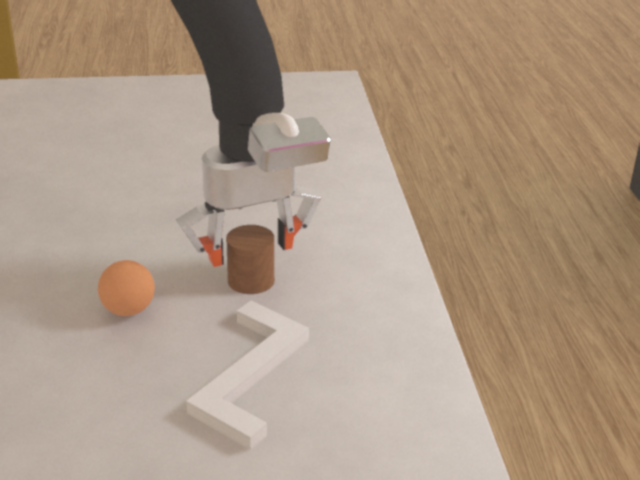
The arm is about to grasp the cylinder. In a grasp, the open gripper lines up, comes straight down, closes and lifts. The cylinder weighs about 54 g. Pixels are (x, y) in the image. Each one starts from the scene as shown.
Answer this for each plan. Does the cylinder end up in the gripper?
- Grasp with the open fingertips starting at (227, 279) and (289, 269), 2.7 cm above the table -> No
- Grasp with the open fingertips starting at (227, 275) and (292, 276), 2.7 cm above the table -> No
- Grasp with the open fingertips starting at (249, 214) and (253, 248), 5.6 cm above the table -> No
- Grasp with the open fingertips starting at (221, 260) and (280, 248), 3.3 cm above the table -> Yes
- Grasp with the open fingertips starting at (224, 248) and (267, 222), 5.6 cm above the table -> No
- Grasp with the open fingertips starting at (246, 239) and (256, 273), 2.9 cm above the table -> Yes
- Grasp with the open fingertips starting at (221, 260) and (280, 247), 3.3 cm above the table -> Yes
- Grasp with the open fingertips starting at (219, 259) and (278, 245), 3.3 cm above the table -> Yes
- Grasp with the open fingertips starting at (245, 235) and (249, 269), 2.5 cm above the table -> No
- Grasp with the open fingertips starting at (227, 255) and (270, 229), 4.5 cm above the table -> Yes
